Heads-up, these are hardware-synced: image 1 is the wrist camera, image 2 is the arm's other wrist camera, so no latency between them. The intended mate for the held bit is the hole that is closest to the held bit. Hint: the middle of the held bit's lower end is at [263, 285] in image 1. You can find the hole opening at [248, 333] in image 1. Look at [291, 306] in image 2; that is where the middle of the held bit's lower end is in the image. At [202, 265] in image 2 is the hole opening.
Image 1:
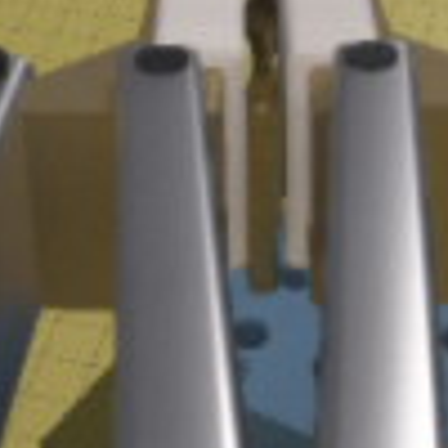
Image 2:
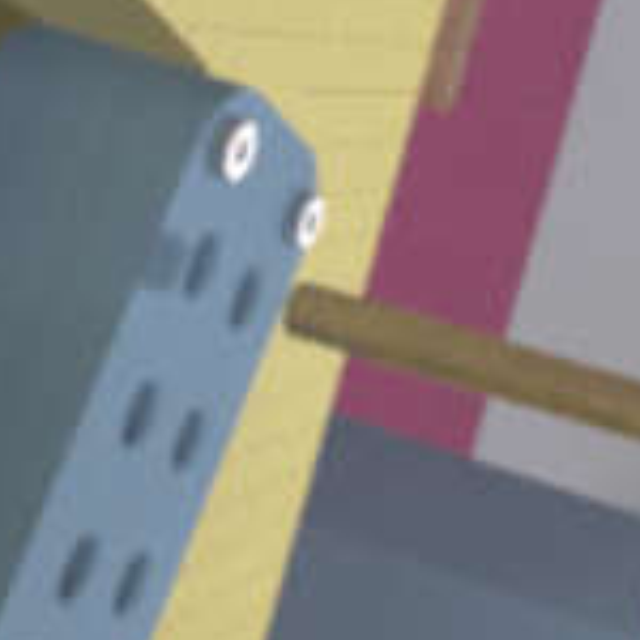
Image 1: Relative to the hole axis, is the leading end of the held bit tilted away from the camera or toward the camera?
toward
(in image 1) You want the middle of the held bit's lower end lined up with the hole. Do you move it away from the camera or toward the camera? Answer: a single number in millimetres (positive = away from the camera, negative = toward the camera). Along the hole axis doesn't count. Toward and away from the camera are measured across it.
-2.0
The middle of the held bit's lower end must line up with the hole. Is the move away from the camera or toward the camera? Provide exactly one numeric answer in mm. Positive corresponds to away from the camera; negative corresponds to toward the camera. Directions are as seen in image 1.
-2.0
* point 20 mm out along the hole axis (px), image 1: [248, 225]
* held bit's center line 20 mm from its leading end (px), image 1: [262, 166]
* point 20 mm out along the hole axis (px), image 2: [439, 343]
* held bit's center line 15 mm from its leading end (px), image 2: [471, 360]
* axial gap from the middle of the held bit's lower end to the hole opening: 7.1 mm
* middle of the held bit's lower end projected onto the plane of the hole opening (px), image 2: [209, 279]
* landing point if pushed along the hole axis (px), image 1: [262, 321]
